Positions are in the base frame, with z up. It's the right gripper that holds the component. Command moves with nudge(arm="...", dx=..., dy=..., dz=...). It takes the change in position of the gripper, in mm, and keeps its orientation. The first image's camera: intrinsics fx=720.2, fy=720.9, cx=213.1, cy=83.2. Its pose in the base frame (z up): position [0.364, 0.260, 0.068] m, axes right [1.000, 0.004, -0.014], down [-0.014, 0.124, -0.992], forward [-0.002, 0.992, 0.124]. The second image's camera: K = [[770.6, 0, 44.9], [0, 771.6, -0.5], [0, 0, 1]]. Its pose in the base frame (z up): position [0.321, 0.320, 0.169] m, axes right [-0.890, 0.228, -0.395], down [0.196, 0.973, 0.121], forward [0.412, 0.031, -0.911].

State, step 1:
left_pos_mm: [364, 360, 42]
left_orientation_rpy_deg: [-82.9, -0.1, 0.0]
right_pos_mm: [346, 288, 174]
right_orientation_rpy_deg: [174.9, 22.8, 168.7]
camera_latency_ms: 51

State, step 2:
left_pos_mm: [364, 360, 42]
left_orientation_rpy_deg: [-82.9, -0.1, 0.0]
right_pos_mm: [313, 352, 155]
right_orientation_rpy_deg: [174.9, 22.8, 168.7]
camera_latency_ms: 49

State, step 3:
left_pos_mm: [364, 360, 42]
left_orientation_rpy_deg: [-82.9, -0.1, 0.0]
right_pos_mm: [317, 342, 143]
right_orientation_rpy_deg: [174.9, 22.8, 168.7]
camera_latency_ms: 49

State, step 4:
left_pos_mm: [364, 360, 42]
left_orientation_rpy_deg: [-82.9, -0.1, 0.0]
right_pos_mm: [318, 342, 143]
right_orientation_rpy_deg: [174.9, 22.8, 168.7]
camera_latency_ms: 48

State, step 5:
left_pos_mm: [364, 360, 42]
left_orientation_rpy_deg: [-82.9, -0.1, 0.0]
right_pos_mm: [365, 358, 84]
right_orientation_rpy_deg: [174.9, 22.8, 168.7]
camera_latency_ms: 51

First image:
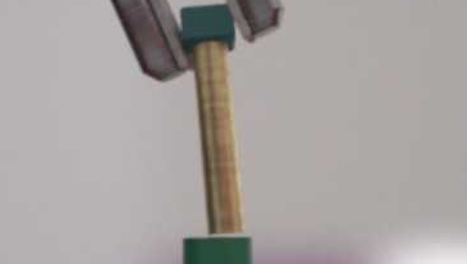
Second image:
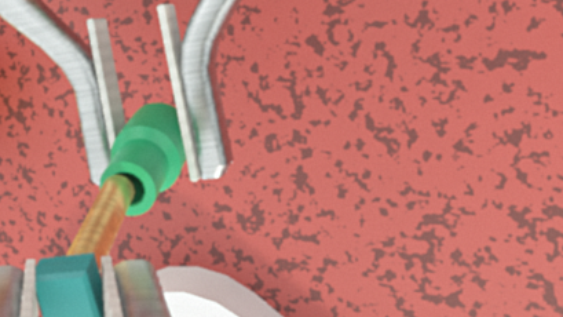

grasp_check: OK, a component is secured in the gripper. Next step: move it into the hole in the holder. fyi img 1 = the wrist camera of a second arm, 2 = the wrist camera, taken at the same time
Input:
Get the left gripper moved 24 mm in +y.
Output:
nudge(arm="left", dx=0, dy=24, dz=0)
